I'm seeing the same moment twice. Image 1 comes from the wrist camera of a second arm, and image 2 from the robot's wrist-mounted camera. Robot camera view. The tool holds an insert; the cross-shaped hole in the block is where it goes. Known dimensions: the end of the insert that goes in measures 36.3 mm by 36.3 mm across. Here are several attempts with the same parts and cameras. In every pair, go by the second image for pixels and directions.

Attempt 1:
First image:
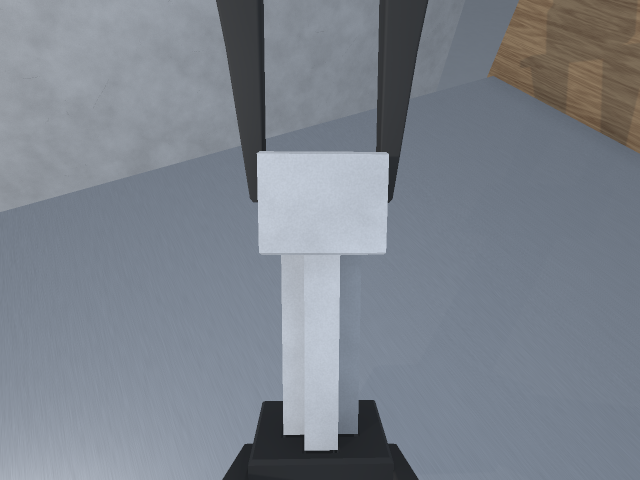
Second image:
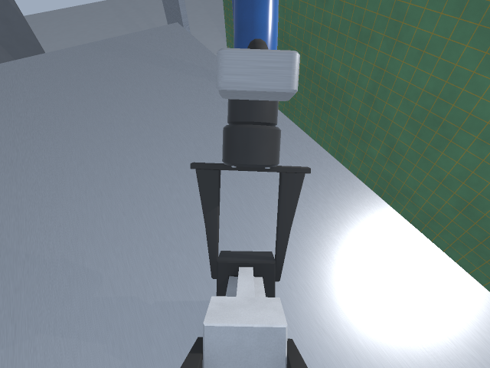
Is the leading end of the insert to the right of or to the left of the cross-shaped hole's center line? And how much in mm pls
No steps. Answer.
0.0 mm
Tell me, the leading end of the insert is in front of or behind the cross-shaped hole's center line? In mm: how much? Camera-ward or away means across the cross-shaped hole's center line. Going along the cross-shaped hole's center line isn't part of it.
0.0 mm

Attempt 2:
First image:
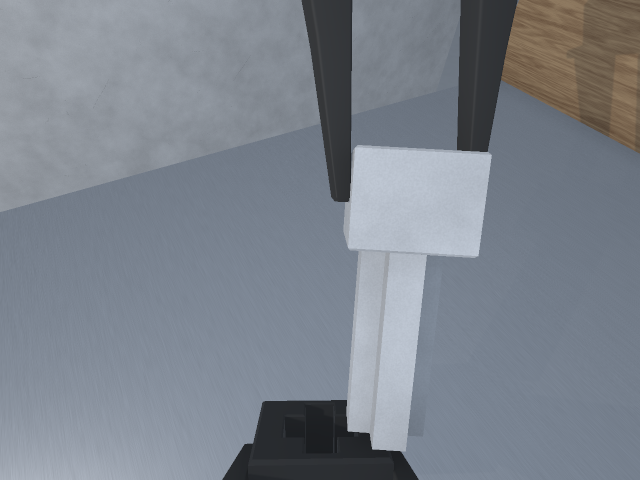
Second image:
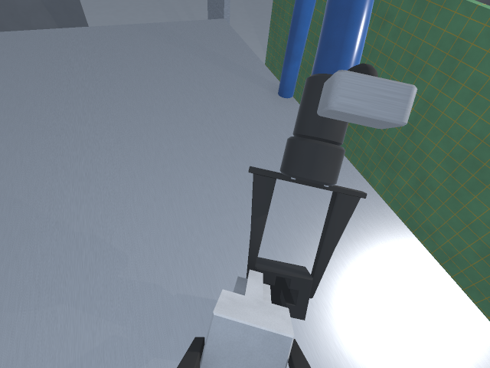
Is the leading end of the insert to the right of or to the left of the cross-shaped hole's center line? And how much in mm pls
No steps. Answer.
Left, 29.1 mm
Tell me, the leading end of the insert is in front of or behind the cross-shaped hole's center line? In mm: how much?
In front, 12.5 mm

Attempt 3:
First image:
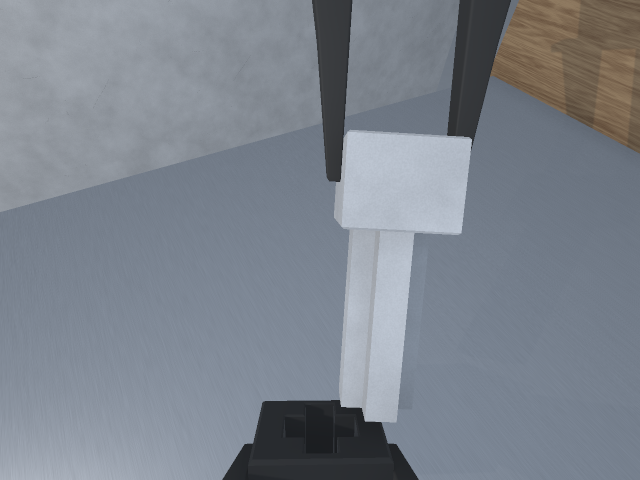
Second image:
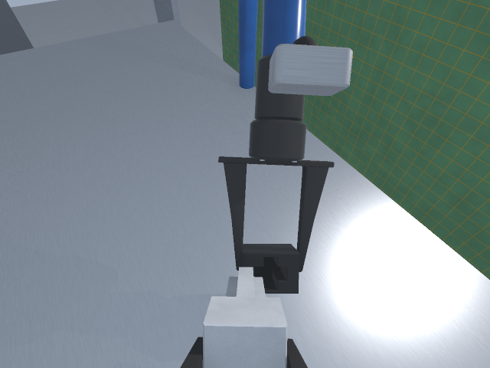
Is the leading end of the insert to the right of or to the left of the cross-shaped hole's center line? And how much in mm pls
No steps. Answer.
Left, 29.6 mm

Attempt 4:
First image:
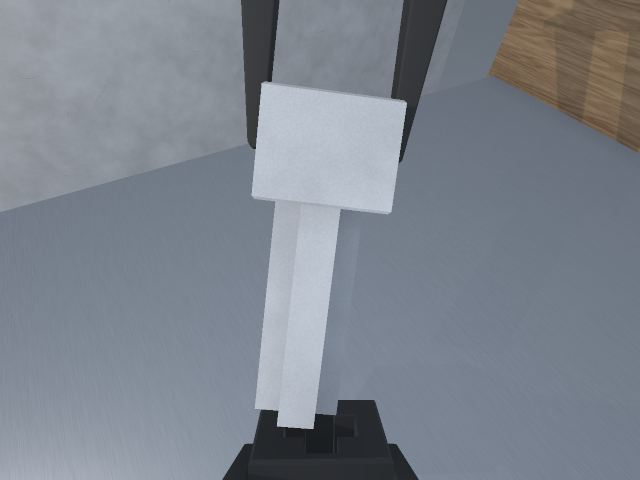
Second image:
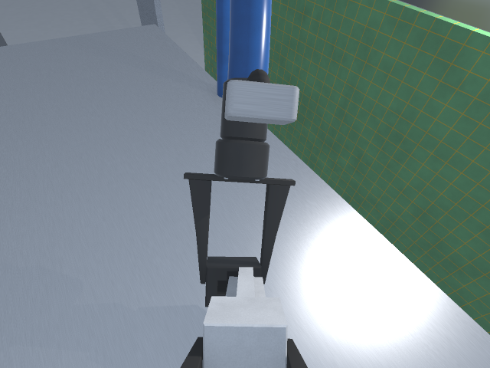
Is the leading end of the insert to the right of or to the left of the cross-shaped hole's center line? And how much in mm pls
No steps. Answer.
Right, 14.4 mm
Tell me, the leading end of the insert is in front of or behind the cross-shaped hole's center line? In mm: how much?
In front, 8.7 mm
